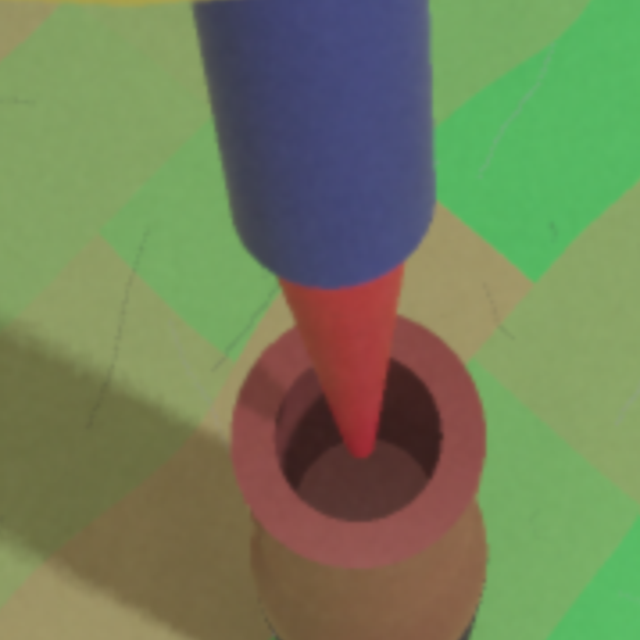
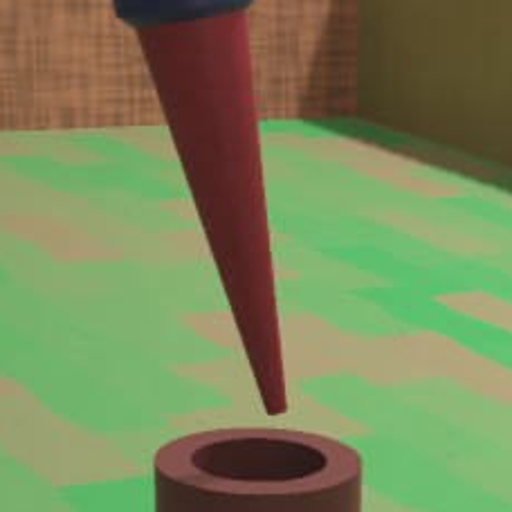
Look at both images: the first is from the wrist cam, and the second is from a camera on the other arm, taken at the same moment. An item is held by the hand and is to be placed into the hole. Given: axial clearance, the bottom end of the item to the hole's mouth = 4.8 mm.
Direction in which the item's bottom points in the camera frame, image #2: [0.14, 0.92, 0.37]
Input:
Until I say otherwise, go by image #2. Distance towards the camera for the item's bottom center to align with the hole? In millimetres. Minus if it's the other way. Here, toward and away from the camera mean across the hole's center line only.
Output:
-0.3
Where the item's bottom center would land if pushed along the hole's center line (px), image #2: [276, 460]
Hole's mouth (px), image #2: [259, 459]
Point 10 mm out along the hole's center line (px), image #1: [355, 408]
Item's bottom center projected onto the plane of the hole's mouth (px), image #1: [361, 457]
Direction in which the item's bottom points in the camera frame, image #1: [0.04, 0.61, 0.79]
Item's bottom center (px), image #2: [277, 411]
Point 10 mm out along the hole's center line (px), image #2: [260, 356]
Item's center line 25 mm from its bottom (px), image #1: [342, 286]
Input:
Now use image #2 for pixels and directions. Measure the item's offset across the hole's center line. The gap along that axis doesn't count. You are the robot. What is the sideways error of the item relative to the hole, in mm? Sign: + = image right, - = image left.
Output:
+1.6 mm
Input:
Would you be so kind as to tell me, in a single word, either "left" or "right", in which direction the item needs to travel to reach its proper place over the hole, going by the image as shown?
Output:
left
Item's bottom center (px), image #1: [360, 445]
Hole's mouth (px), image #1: [358, 435]
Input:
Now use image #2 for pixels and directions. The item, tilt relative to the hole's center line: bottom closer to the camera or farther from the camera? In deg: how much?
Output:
2.6 deg closer
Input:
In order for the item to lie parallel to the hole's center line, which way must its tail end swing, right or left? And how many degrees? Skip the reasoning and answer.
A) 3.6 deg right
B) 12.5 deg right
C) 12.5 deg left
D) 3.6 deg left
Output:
B
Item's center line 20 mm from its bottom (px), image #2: [230, 198]
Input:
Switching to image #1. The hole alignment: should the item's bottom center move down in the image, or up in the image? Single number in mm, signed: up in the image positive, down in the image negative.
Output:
+1.6
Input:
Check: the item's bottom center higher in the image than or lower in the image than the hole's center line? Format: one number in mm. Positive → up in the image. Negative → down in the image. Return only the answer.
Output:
-1.6
